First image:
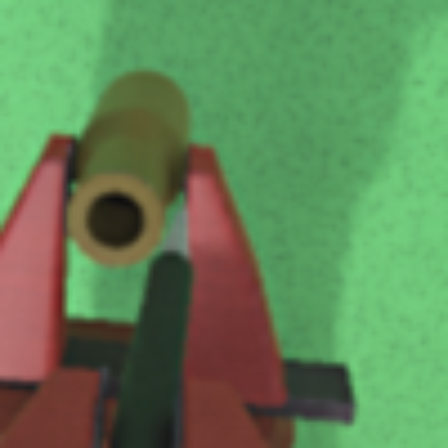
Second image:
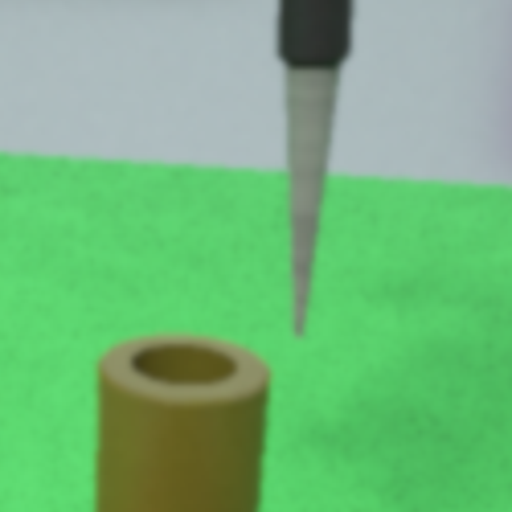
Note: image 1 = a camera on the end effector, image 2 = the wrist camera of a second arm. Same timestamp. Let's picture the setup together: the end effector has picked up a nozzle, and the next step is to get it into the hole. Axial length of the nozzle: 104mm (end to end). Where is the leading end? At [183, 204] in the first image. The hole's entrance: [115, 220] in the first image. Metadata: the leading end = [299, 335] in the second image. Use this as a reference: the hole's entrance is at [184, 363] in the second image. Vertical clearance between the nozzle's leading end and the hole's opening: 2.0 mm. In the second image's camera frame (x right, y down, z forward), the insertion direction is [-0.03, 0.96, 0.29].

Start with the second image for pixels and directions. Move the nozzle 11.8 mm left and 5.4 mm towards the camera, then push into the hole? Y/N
No. Swing the nozzle's rear end 2.2° right and 4.5° away from the camera, pivoting on its leading end. Then make that move, and slide it straight in.

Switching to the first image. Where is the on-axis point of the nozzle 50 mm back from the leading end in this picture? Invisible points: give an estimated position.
[160, 335]

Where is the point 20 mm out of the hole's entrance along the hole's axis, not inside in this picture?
[105, 256]

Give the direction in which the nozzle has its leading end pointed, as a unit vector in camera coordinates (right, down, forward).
[0.15, -0.23, 0.96]

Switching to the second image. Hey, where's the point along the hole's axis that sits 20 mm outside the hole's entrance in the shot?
[193, 174]

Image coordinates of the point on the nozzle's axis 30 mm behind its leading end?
[313, 51]

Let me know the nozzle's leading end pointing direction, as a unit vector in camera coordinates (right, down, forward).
[0.02, 0.93, 0.36]

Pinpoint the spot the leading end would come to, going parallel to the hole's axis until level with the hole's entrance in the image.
[297, 353]

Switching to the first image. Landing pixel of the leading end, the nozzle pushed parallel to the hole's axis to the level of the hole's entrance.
[183, 201]

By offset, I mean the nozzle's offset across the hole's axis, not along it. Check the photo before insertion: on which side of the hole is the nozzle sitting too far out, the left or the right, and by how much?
The right, 11.7 mm
